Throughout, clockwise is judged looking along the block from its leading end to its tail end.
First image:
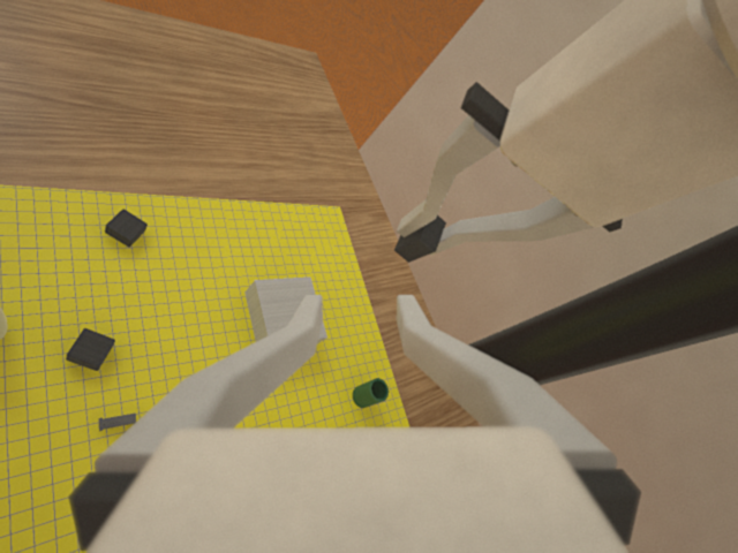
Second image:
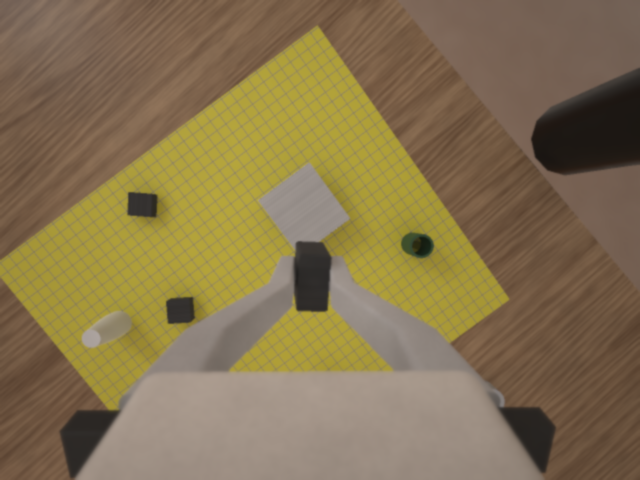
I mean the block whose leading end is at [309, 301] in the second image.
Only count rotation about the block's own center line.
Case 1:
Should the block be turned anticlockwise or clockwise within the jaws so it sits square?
Anticlockwise
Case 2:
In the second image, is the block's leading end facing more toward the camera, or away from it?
Away
